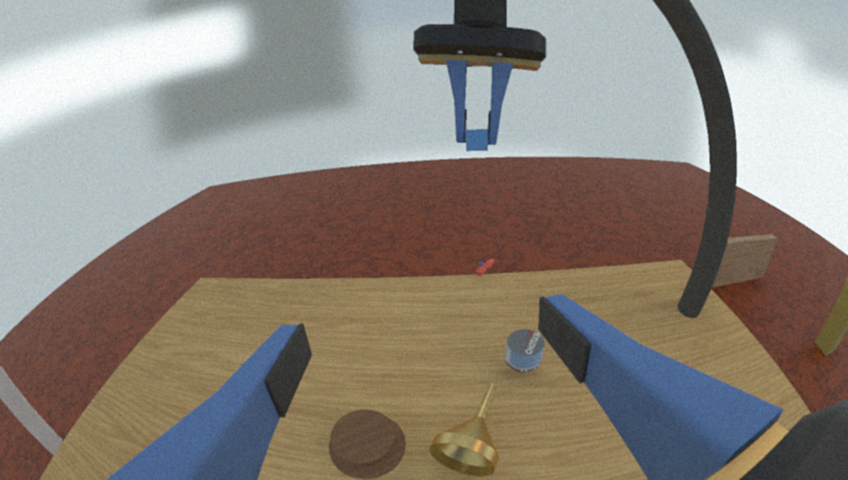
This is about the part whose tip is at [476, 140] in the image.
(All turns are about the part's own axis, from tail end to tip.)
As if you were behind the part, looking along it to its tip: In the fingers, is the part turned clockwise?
yes
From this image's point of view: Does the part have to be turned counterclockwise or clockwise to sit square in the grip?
clockwise
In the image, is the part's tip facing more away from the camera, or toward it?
toward
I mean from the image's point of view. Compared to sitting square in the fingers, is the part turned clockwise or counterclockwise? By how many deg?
counterclockwise, 5 deg
